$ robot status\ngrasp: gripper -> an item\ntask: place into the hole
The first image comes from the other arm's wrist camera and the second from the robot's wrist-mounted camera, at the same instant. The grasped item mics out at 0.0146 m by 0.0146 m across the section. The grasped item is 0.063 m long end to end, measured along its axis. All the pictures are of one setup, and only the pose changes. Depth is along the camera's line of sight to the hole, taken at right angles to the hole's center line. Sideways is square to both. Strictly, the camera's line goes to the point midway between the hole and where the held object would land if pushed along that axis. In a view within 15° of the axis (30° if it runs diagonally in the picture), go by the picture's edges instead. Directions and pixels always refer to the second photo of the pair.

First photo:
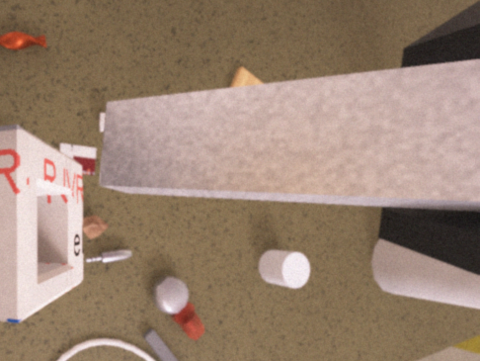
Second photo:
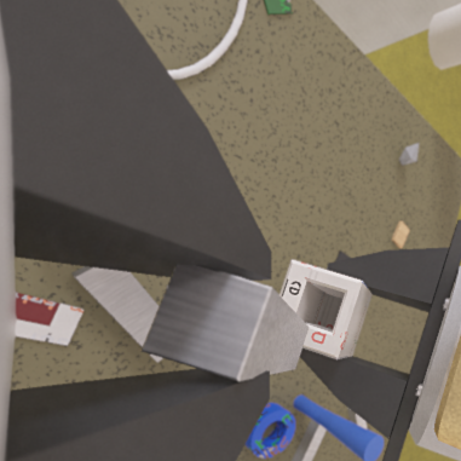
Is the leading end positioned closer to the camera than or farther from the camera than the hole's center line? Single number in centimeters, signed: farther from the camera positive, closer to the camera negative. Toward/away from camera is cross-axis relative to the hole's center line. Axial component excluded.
+0.73

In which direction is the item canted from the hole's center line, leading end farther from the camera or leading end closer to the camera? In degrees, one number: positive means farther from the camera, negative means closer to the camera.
+10.5

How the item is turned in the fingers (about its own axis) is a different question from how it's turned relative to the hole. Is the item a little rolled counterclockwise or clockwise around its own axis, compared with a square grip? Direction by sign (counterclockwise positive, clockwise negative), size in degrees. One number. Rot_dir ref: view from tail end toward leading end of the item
-17.3

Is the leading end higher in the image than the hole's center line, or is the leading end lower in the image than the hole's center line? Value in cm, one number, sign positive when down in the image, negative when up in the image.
+1.44
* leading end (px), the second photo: (281, 341)

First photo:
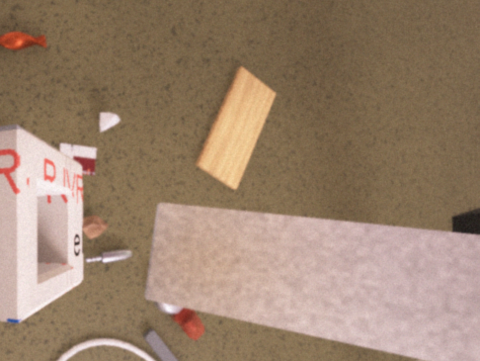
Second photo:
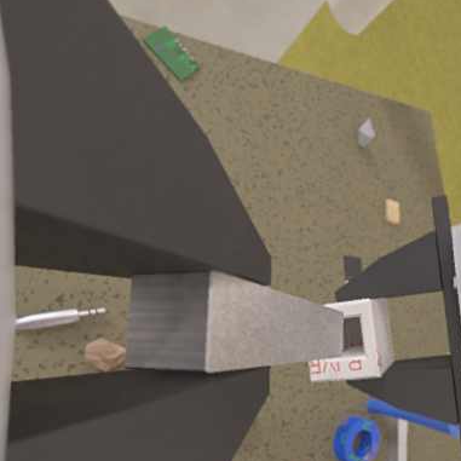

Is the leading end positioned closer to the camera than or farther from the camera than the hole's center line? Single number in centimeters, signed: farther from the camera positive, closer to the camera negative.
+0.01

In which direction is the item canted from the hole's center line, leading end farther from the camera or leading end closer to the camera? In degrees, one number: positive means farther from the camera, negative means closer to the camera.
+2.6

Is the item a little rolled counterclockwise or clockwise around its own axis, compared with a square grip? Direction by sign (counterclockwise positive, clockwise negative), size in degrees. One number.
+0.1

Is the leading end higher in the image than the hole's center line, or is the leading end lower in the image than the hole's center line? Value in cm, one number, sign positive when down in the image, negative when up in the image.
-0.38
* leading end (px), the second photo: (322, 334)

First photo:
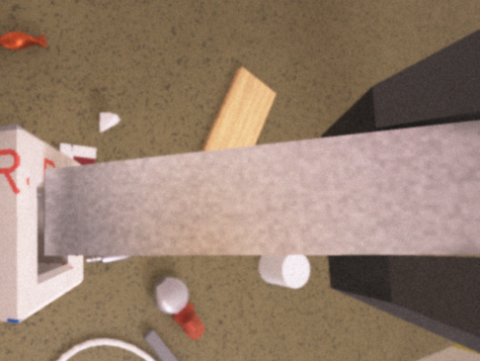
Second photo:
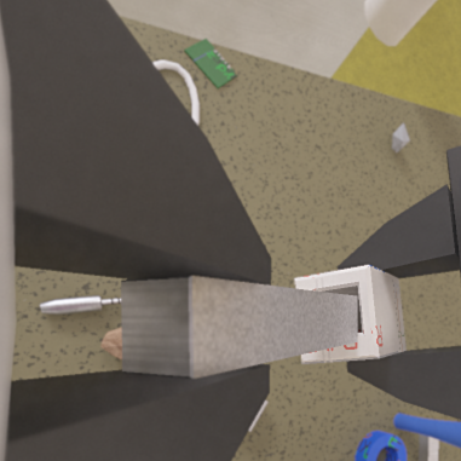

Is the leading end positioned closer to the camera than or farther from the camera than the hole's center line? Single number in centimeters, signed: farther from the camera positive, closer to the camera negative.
-0.03

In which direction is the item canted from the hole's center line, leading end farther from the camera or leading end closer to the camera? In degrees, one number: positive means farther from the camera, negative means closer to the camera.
+0.6

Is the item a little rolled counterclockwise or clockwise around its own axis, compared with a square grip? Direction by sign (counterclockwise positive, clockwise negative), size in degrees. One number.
0.0

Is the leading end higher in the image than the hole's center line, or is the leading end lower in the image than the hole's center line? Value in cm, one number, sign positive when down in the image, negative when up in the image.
+0.24
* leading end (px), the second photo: (337, 319)

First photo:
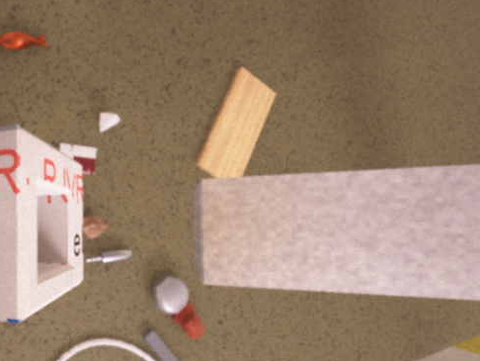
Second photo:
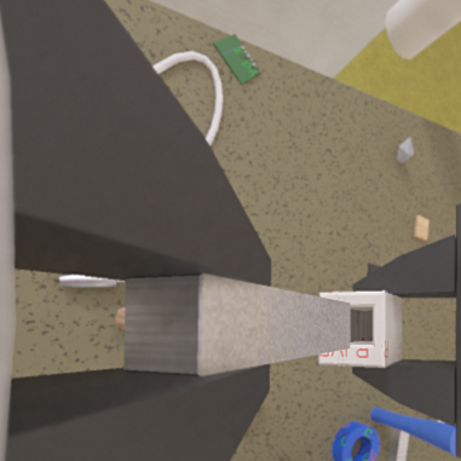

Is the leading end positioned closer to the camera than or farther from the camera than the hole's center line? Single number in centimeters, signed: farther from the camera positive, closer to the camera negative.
0.00

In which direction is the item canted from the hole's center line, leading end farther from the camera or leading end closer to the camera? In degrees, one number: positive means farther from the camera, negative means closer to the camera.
0.0

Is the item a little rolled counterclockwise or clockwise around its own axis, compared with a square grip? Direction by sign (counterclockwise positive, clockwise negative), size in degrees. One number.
0.0

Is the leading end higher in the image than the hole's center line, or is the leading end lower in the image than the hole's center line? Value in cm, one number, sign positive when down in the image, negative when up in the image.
0.00
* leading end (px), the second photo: (329, 325)

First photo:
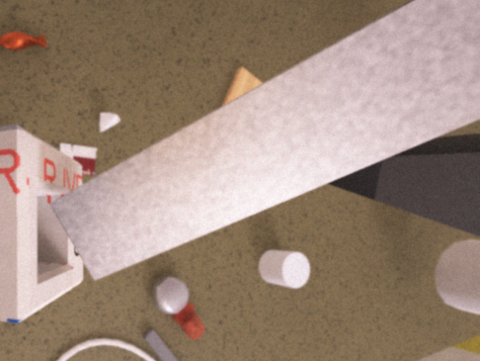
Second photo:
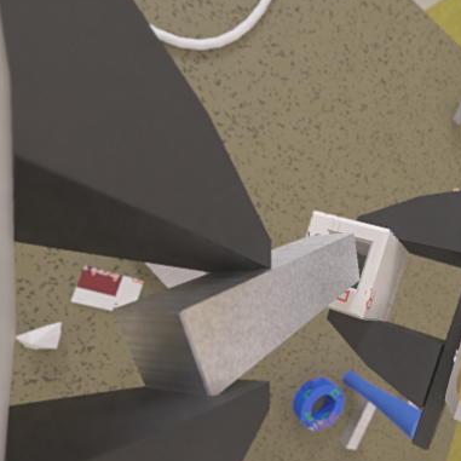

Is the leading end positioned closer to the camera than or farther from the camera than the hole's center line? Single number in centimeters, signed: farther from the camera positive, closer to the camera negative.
+0.01

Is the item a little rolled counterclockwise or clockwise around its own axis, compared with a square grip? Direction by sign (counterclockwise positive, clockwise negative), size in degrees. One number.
-2.1
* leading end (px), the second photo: (335, 257)
